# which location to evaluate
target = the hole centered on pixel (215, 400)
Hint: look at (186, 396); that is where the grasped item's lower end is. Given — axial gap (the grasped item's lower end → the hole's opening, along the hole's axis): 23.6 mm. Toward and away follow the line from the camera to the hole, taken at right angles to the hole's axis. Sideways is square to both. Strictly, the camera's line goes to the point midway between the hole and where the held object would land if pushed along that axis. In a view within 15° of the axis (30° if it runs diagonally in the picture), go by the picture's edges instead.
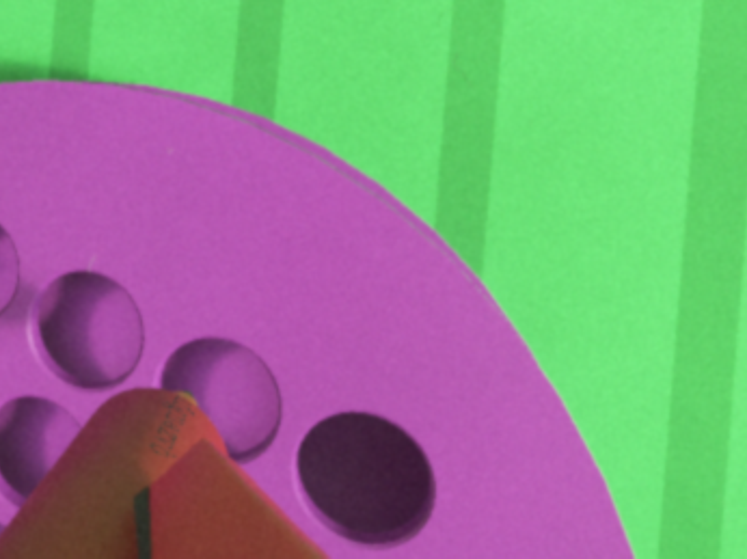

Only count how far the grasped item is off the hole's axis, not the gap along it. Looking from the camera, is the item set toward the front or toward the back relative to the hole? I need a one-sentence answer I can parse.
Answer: It is set toward the front.
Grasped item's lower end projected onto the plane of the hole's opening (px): (214, 346)
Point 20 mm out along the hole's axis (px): (192, 451)
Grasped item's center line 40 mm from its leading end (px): (119, 534)
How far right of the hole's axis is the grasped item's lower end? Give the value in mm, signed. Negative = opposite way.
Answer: -3.9
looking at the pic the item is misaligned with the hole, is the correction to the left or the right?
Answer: to the right
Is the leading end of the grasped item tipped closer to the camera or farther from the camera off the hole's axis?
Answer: Farther
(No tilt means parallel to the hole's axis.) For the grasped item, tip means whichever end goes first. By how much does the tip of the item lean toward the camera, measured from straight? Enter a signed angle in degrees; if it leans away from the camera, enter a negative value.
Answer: -3°
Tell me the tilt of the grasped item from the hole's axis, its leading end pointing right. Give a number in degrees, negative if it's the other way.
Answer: -1
